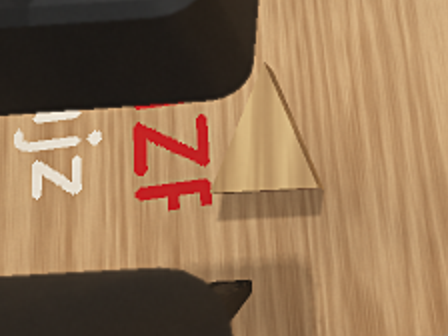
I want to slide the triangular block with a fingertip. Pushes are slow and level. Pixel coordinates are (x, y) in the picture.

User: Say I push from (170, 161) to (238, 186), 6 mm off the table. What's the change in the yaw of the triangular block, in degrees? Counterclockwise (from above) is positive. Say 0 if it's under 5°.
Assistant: 27
